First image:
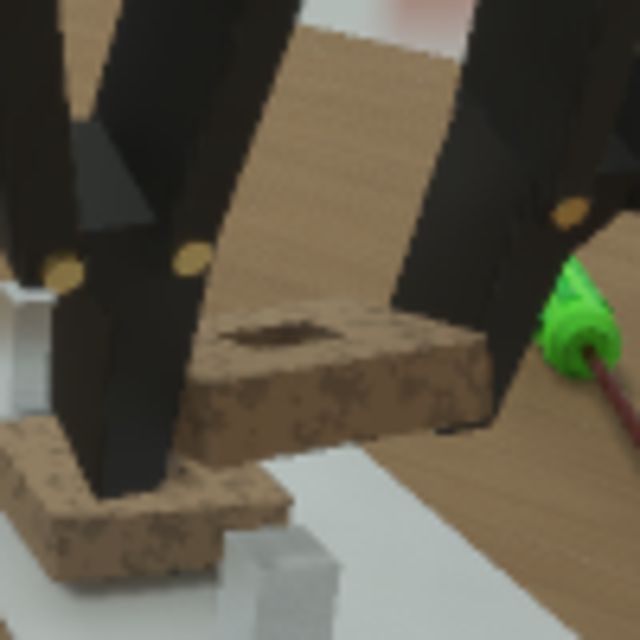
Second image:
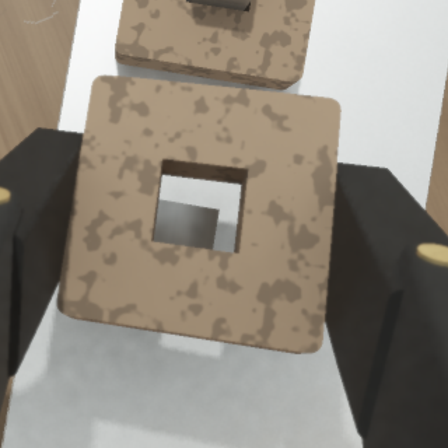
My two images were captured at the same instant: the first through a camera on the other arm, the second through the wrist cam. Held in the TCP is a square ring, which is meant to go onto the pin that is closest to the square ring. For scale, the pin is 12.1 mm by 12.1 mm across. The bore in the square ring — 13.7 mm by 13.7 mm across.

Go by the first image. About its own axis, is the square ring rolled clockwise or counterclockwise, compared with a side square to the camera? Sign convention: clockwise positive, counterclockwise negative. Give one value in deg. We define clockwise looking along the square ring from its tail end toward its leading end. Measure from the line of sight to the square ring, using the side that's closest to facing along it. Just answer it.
-26
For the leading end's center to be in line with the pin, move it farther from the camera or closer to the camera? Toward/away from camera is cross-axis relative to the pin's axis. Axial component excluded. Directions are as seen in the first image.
closer
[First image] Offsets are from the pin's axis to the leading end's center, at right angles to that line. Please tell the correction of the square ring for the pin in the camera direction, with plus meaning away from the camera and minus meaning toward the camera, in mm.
-3.0 mm
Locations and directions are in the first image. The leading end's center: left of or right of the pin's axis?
left
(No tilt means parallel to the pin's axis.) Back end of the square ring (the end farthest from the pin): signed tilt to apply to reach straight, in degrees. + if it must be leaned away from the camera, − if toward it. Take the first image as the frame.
-7°
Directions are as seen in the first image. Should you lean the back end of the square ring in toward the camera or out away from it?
toward
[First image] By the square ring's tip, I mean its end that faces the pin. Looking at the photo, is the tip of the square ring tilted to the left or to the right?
To the right.
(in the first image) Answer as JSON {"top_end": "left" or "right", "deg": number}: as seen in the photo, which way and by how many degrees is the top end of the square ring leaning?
{"top_end": "left", "deg": 10}
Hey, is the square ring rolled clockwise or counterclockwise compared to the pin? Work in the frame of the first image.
counterclockwise
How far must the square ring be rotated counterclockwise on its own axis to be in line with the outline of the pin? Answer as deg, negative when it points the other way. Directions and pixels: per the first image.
-2
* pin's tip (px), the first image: (283,547)
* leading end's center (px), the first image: (285,414)
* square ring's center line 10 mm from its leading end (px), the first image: (281,340)
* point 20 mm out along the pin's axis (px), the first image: (300,411)
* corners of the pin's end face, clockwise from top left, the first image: (225,532), (304,525), (342,563), (260,571)
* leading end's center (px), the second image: (196,217)
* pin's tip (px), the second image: (184,234)
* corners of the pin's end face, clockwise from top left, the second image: (159,199), (219,209), (209,269), (148,259)
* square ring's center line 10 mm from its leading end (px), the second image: (199,205)
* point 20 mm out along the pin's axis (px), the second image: (196,238)
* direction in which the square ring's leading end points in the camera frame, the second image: [0.12, 0.24, 0.96]
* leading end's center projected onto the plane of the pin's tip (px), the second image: (185,216)
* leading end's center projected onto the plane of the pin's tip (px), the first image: (270,537)
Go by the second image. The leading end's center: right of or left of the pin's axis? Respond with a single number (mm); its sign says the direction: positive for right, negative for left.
0.3
